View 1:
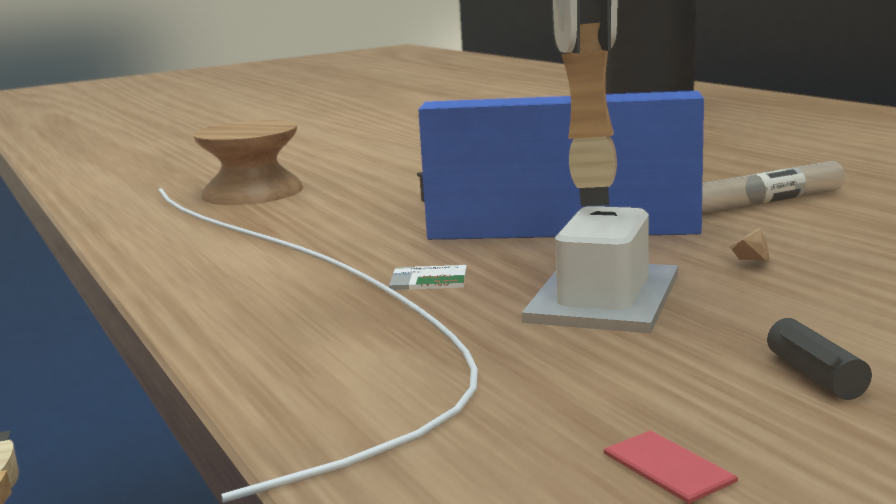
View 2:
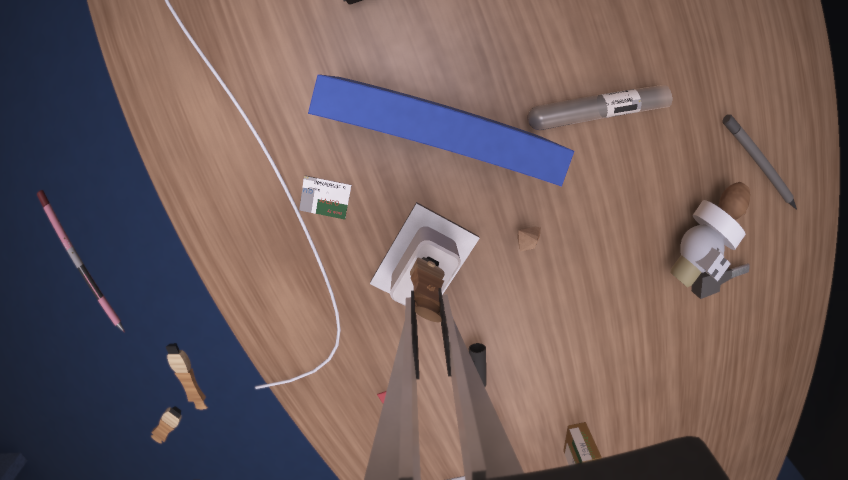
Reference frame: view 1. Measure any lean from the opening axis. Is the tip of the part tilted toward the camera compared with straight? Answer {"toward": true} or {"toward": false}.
{"toward": true}
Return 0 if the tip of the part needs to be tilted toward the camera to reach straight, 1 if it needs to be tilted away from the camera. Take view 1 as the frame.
1
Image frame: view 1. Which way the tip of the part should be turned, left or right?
It should be turned to the left.
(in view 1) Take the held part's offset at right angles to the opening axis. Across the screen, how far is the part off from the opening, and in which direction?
3.1 mm to the left
